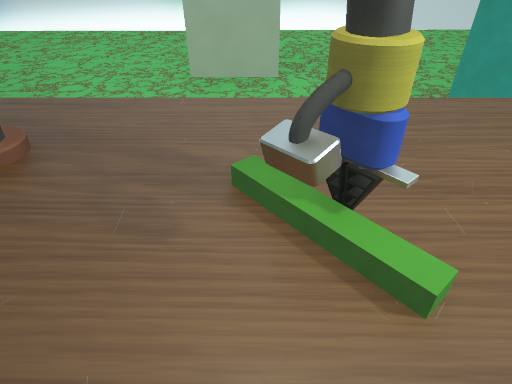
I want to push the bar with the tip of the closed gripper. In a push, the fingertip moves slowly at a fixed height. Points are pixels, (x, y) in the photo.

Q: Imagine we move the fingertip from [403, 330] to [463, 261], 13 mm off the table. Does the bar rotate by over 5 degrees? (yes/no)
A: yes
